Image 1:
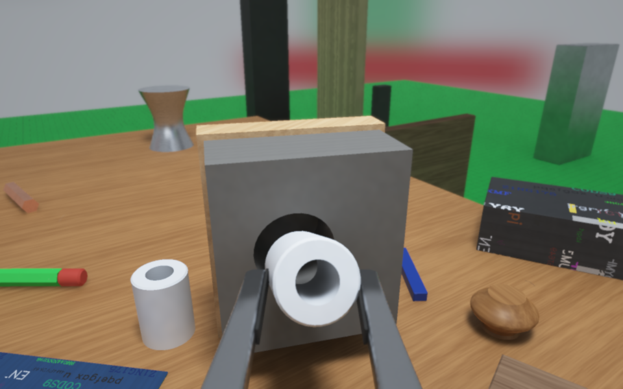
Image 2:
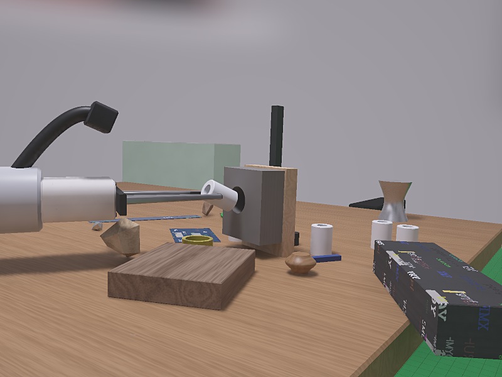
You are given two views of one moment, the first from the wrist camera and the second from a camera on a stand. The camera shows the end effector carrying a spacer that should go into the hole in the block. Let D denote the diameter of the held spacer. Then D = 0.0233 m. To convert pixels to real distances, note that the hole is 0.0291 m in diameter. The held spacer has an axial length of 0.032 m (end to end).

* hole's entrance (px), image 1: (295, 250)
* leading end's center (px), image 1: (299, 266)
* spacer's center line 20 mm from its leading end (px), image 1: (310, 275)
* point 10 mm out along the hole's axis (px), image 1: (301, 265)
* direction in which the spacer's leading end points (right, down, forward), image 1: [-0.17, 0.04, 0.98]
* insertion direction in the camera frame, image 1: [-0.24, -0.37, 0.90]
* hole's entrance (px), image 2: (237, 199)
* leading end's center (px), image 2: (230, 201)
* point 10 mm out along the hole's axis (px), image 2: (229, 200)
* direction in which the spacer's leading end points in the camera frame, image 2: [0.75, 0.38, 0.54]
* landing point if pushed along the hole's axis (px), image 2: (237, 200)
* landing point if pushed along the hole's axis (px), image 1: (294, 253)

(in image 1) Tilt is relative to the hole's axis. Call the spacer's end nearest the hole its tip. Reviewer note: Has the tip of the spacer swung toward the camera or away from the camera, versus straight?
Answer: The tip has swung 23.8° away from the camera.

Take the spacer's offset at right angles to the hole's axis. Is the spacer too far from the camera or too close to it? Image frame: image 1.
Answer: Too far from the camera, by 1 mm.

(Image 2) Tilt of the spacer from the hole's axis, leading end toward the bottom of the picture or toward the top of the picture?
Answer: down

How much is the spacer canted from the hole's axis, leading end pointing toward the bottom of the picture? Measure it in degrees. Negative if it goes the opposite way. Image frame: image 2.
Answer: +24.2
